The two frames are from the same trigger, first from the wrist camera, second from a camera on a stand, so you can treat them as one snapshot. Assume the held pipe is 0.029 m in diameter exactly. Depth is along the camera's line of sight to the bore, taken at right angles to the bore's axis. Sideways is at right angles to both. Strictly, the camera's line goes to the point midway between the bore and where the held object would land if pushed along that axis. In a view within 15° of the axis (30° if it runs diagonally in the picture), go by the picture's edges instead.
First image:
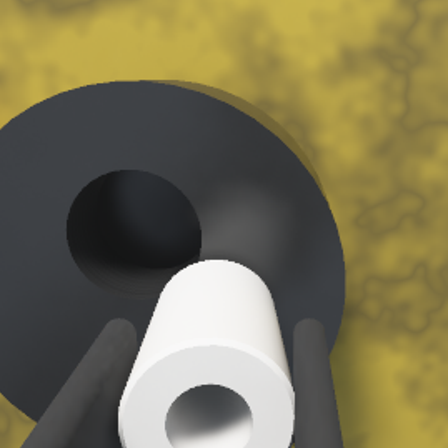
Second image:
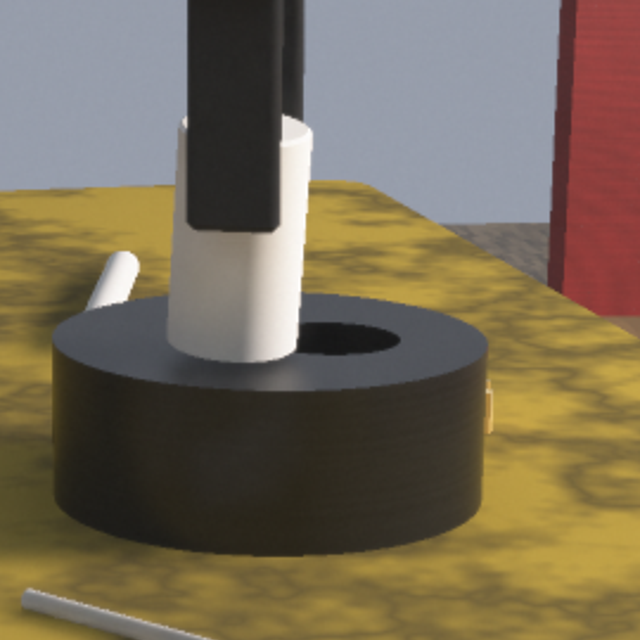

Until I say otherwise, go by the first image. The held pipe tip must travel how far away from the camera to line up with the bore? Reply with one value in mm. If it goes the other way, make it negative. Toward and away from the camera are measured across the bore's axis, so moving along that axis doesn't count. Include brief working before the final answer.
The first image: tip at (216, 316), bore at (134, 236)
The second image: tip at (231, 340), bore at (329, 338)
Let g be the gap along the axis, d the offset away from the first image's camera, and s the offset to the right in the first image
s ≈ 26.6 mm
In the first image it looks 1.7 mm out along the axis: 0.37 g + 0.9 d - 0.24 s = 1.7
In the second image it looks -0.9 mm out along the axis: 0.97 g + 0.13 d - 0.18 s = -0.9
Solving: g = 3.0 mm, d = 7.8 mm
So: -7.8
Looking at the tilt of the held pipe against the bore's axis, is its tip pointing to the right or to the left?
Left
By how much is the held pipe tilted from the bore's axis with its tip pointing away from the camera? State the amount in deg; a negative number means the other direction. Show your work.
If it were straight, the held pipe would be seen about 25° from end-on
It's seen about 20° from end-on
Its back end leans 25 - 20 = 5° nearer to the camera, so its tip points further from the camera
So: 5
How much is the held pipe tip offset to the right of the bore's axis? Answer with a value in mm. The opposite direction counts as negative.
26.6
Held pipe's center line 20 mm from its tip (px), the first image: (214, 350)
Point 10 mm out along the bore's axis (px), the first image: (122, 249)
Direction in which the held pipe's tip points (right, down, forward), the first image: [-0.09, -0.21, 0.97]
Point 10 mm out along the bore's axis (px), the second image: (330, 295)
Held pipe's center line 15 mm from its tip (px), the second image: (235, 275)
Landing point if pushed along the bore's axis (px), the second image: (231, 353)
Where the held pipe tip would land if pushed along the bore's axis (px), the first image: (217, 311)
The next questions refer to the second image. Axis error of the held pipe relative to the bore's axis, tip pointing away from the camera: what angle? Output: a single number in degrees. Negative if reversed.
6
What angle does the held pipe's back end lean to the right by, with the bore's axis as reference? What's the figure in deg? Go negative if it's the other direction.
3
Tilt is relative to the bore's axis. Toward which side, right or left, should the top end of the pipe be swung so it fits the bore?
left
